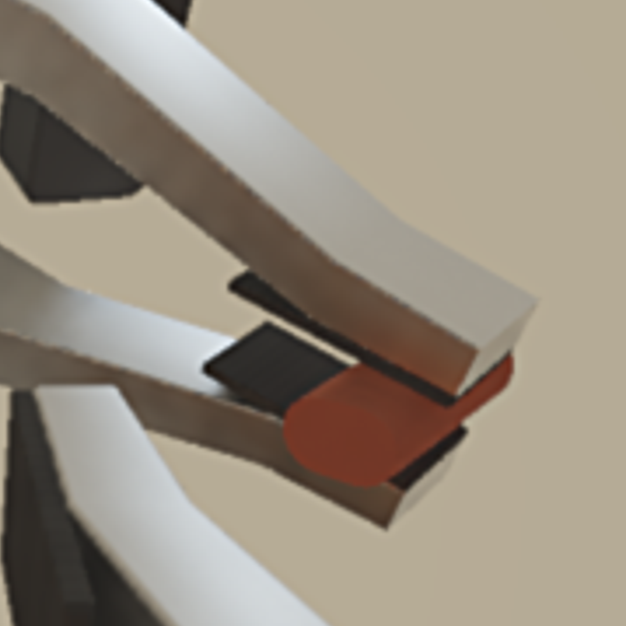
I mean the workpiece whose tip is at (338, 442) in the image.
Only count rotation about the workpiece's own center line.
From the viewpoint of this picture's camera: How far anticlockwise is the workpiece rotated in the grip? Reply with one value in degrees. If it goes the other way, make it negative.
+17.8
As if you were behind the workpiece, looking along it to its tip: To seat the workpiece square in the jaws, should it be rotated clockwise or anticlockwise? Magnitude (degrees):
anticlockwise, 17.8°
